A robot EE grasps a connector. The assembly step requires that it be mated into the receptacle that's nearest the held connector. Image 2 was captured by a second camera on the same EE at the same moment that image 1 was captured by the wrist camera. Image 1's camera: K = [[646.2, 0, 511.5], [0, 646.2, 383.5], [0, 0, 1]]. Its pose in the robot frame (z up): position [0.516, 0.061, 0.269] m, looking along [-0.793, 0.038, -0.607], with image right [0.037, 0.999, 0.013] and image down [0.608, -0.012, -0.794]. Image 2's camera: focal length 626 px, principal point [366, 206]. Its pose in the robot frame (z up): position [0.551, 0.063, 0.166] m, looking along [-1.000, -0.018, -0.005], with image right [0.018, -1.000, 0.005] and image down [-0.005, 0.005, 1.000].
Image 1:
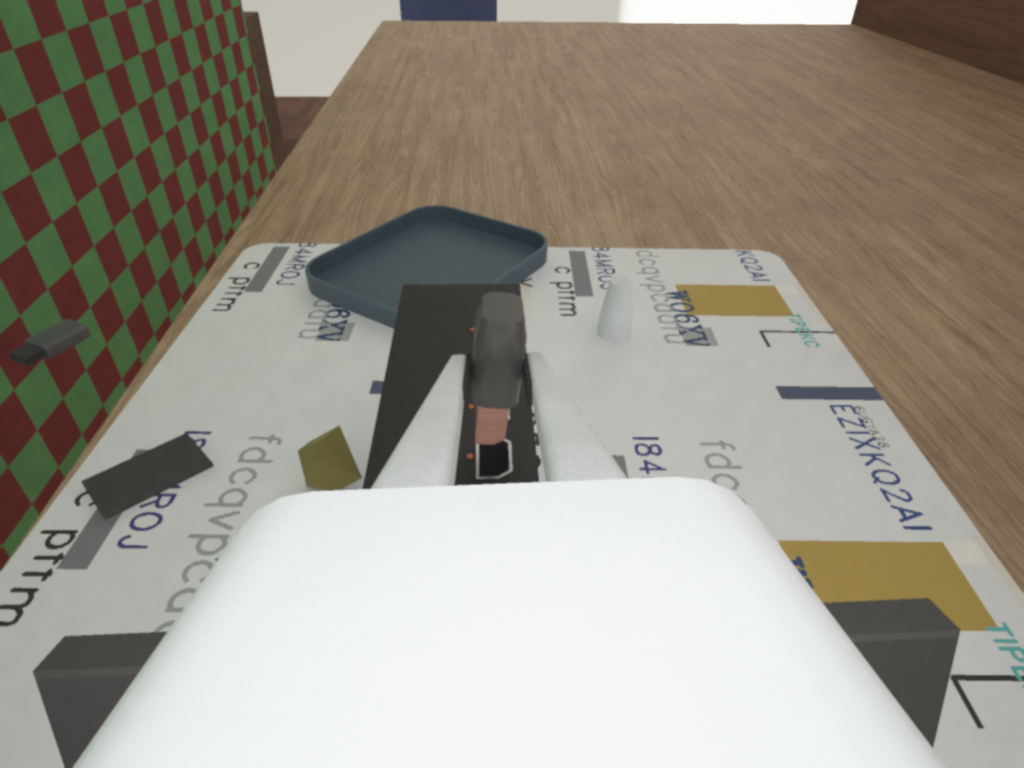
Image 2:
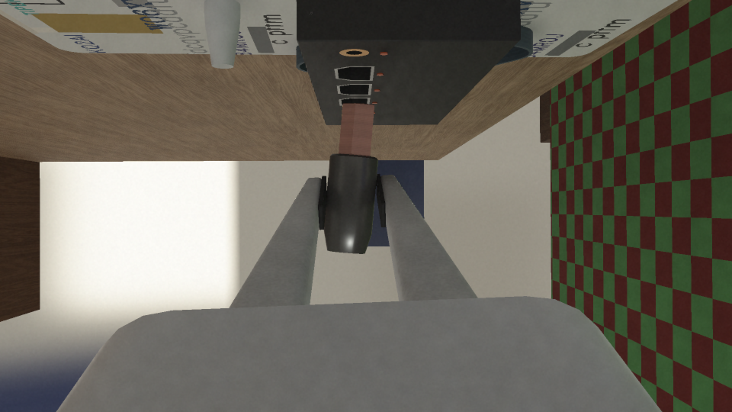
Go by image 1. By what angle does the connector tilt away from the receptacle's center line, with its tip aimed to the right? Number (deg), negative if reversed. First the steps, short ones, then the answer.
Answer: Tip at [489, 426]
30 mm back along its center line: [498, 347]
If it were straight, that would be at [489, 347]
The difference has a component of 9.5 px to the right
At about 3.49 px/mm, that's 9.5 / 3.49 = 2.7 mm
Its back end leans asin(2.7 / 30) = 5° that way, so its tip points to the left
Answer: -5
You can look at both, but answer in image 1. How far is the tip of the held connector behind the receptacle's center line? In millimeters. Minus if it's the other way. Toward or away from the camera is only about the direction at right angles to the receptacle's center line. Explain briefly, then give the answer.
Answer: Image 1: tip at [489, 426], receptacle at [493, 456]
Image 2: tip at [358, 107], receptacle at [354, 73]
Let g be the gap along the axis, d the offset away from image 1's camera, and s the offset to the right in image 1
s ≈ -1.2 mm
In image 1 it looks 9.4 mm out along the axis: 0.72 g + 0.69 d = 9.4
In image 2 it looks 10.0 mm out along the axis: 0.98 g + 0.21 d = 10.0
Solving: g = 9.4 mm, d = 3.8 mm
Answer: 3.8
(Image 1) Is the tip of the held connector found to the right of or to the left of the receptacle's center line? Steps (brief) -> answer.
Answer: Tip at [489, 426], receptacle at [493, 456]
Gap along the axis ≈ 9.5 mm
Pushed straight in, it lands at [490, 448]
Its miss has a component of 3.8 px to the left
Scale that way ≈ 3.12 px/mm
Offset = 3.8 / 3.12 = 1.2 mm
Answer: Left
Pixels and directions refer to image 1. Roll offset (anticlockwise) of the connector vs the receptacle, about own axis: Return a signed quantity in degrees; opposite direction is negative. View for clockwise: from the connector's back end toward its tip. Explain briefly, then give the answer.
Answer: Across its tip, its midline runs from [475, 425] to [504, 427]
Matched to the receptacle, that would run from [475, 425] to [504, 427]
So it's rolled about 0°
Answer: 0
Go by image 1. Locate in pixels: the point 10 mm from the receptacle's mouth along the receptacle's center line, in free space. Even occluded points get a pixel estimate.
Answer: [493, 432]
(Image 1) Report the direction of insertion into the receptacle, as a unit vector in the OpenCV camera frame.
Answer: [-0.01, 0.79, 0.61]
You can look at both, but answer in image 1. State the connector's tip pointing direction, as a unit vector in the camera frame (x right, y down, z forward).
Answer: [-0.10, 0.79, 0.60]
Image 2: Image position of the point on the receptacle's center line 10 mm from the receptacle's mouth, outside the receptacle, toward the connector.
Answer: [354, 107]
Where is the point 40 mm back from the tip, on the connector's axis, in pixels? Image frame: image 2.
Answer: [347, 240]
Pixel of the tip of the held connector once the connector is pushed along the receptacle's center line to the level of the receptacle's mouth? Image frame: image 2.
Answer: [358, 76]
